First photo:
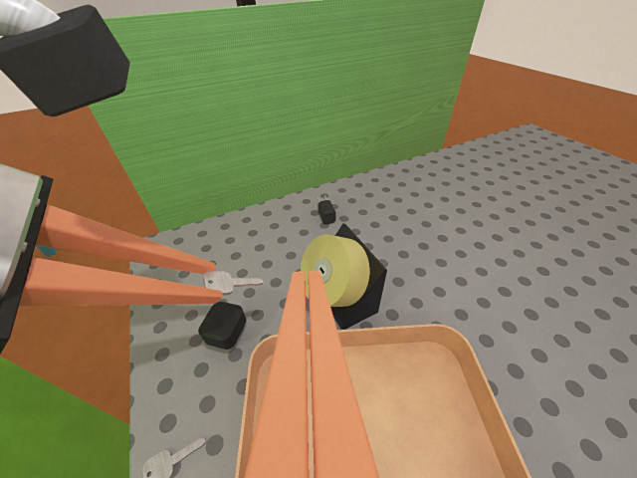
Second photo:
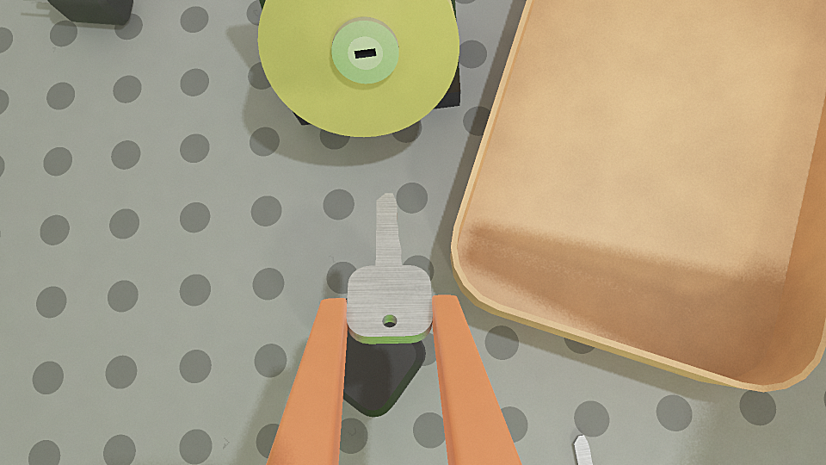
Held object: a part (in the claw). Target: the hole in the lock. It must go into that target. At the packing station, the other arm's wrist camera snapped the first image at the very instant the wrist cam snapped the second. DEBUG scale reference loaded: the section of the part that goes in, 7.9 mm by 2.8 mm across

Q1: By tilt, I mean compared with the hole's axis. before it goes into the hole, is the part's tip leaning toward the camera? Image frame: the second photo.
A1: yes
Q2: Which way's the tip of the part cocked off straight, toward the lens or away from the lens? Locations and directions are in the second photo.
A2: Toward
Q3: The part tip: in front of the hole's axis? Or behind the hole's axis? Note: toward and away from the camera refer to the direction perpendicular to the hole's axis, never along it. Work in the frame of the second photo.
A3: Behind
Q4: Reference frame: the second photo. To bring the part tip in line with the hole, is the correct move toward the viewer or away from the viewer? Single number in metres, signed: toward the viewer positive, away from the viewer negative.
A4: 0.0145
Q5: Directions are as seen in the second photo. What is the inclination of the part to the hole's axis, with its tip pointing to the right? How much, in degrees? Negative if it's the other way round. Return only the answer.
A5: 0.8
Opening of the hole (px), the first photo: [322, 270]
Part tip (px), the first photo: [262, 282]
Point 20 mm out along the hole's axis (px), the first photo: [308, 269]
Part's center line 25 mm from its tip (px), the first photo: [236, 282]
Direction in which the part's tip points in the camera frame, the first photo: [0.80, 0.08, 0.59]
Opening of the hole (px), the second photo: [365, 53]
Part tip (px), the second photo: [389, 196]
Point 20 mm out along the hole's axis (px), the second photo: [364, 78]
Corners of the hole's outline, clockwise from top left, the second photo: [354, 50], [375, 48], [376, 55], [355, 58]
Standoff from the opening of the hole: 0.0701 m
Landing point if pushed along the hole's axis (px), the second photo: [385, 86]
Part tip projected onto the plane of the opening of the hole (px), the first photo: [317, 284]
